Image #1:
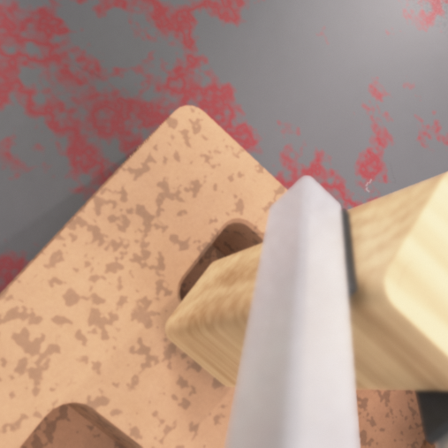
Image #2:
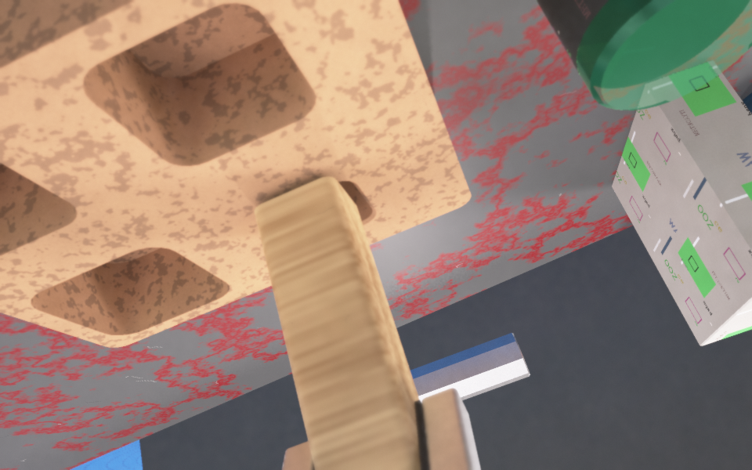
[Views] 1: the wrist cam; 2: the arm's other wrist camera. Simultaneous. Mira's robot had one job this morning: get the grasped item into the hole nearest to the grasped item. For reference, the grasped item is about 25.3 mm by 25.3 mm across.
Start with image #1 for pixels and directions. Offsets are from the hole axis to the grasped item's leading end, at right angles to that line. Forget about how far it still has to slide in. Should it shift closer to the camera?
No
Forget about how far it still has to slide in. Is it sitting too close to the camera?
Yes
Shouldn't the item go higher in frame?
Yes
